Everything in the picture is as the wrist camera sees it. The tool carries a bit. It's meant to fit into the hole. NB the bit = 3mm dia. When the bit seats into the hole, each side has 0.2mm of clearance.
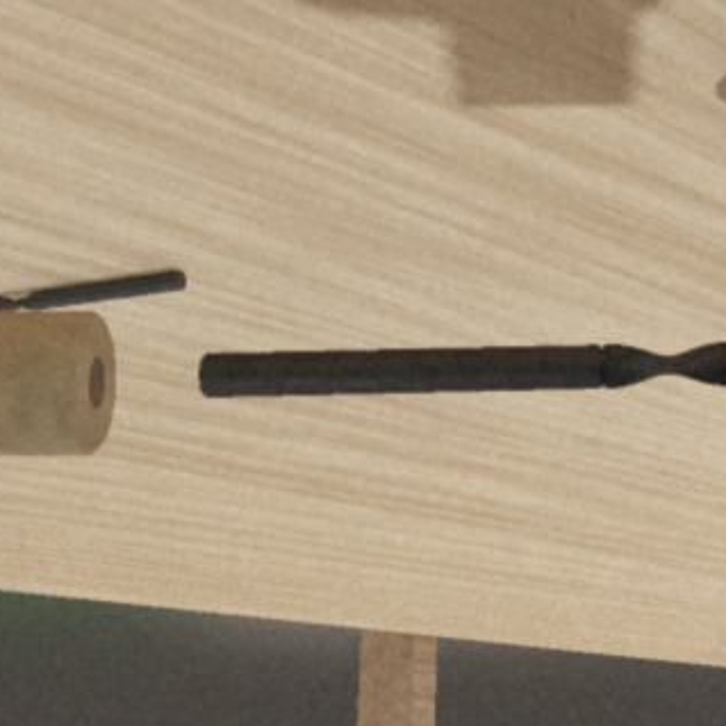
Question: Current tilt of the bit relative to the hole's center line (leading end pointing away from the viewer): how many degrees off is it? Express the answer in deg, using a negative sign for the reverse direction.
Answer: -1

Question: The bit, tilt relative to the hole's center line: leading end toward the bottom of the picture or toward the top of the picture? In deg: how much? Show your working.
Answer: Leading end at [202, 375]
30 mm back along its center line: [657, 365]
If it were straight, that would be at [657, 372]
The difference has a component of 7.3 px toward the top of the picture
At about 15.16 px/mm, that's 7.3 / 15.16 = 0.5 mm
Its tail end leans asin(0.5 / 30) = 1° that way, so its leading end points toward the bottom of the picture
Answer: Down, 1°

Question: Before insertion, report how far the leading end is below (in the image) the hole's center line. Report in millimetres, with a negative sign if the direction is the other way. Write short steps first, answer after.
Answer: Leading end at [202, 375], hole at [97, 382]
Gap along the axis ≈ 6.4 mm
Pushed straight in, it lands at [105, 376]
Its miss has a component of 6.6 px toward the top of the picture
Scale that way ≈ 15.39 px/mm
Offset = 6.6 / 15.39 = 0.4 mm
Answer: -0.4

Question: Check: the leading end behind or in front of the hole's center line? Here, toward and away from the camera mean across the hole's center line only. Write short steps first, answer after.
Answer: Leading end at [202, 375], hole at [97, 382]
Gap along the axis ≈ 6.4 mm
Pushed straight in, it lands at [105, 376]
Its miss has a component of 8.1 px away from the viewer
Scale that way ≈ 4.64 px/mm
Offset = 8.1 / 4.64 = 1.7 mm
Answer: Behind

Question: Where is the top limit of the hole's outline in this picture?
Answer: [97, 355]

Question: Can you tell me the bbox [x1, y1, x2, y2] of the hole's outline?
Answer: [88, 355, 105, 409]

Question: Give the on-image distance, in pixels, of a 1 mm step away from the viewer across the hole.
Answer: 4.7

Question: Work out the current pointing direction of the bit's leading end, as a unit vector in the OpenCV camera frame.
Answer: [-1.00, 0.02, -0.03]
